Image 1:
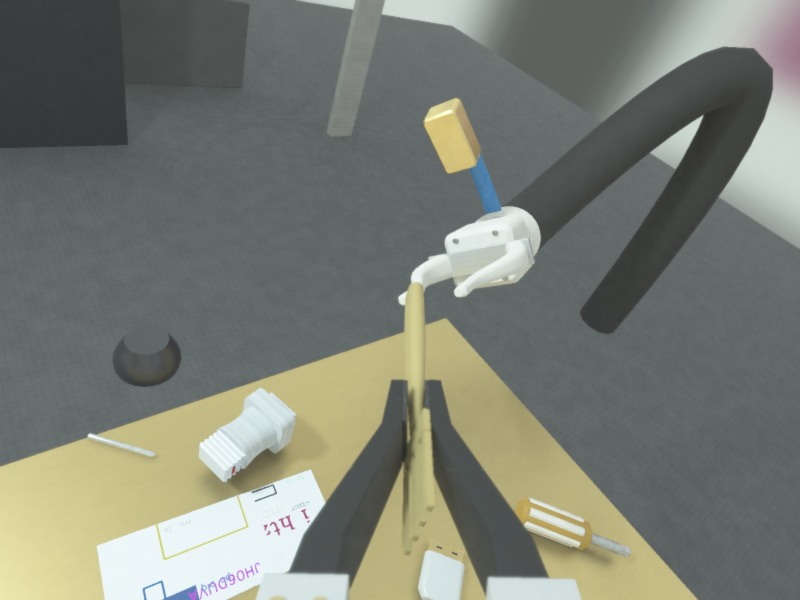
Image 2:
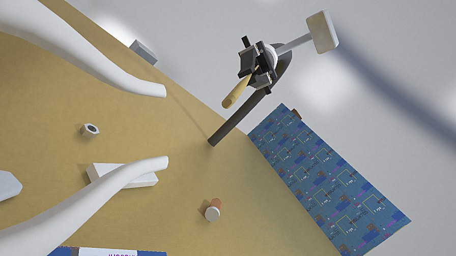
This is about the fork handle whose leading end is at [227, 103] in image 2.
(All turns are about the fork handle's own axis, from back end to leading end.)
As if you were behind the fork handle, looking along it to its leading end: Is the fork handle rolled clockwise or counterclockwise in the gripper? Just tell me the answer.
clockwise
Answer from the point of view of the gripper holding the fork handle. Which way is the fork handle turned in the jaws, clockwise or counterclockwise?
clockwise
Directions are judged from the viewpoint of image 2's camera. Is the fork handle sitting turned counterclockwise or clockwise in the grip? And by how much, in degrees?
counterclockwise, 19°
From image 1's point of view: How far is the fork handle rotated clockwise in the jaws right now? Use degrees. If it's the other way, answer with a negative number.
19
